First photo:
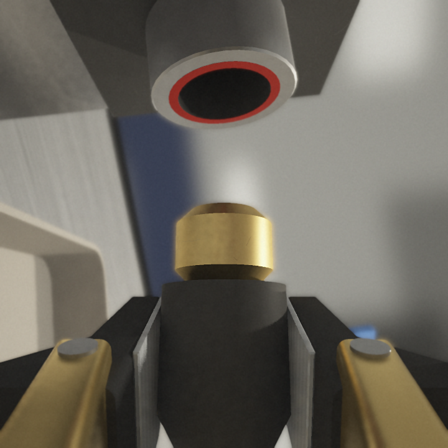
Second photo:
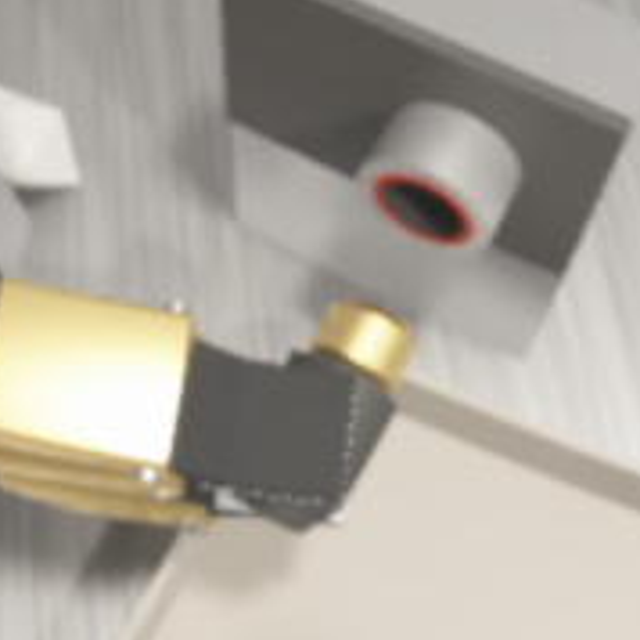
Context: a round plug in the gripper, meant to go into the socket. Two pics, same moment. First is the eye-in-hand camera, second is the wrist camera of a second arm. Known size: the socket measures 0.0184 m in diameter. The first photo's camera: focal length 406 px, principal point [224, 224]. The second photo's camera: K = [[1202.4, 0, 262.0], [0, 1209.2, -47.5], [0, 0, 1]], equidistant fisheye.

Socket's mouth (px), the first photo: [224, 96]
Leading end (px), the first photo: [224, 211]
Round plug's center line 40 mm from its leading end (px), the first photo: [224, 443]
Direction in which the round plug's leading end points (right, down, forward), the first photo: [0.00, -0.97, 0.24]
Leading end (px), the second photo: [379, 317]
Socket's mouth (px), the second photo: [422, 210]
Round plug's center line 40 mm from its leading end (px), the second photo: [272, 503]
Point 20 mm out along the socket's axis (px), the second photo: [375, 293]
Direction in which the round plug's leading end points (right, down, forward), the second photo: [0.50, -0.73, 0.47]
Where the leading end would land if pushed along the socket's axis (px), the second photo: [432, 223]
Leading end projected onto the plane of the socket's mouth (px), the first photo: [210, 104]

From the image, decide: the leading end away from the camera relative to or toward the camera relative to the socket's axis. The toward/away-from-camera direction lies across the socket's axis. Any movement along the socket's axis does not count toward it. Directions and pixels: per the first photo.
Away

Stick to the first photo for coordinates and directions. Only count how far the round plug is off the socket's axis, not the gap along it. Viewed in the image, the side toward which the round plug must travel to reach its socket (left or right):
Right

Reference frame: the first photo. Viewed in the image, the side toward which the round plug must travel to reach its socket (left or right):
Right

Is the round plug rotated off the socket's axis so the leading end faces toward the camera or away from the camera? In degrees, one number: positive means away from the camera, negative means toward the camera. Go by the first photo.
1

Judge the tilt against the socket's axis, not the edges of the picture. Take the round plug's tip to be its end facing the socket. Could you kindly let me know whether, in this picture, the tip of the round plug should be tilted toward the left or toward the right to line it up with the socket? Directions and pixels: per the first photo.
The tip should be tilted toward the left.

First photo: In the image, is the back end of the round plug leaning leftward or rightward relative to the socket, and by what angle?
Leftward, 7°
